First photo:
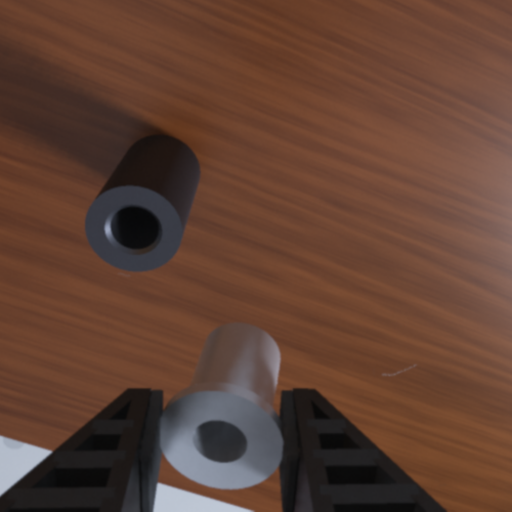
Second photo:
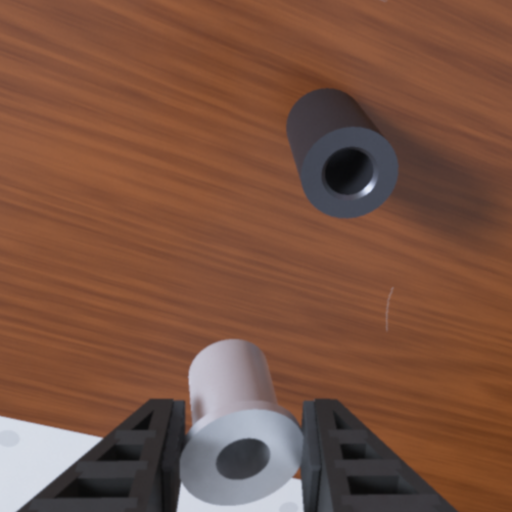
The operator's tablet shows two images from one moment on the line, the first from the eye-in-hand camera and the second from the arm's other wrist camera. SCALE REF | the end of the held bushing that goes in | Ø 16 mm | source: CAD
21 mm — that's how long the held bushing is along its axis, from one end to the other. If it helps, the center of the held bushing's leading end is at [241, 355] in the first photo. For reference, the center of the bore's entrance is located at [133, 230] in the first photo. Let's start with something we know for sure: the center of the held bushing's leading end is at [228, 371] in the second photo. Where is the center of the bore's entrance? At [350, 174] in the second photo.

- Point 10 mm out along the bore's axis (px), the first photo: [126, 245]
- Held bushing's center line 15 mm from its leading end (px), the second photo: [238, 429]
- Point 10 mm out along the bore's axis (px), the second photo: [356, 186]
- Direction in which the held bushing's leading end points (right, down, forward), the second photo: [-0.23, -0.36, 0.90]
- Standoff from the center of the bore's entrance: 73.4 mm
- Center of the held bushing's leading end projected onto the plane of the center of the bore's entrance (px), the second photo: [228, 211]
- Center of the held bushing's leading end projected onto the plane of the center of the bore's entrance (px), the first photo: [253, 198]
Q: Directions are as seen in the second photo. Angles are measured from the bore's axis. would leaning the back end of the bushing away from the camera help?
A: no
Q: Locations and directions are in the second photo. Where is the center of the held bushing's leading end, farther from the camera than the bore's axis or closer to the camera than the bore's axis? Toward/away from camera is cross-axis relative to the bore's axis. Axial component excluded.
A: Farther
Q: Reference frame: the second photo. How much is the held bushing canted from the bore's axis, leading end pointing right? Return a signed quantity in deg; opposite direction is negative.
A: -6
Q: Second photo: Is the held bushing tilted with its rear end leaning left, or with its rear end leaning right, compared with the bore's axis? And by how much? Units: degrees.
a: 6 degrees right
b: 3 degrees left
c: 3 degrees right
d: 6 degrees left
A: a
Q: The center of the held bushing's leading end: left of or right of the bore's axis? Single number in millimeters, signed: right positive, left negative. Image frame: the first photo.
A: 34.7
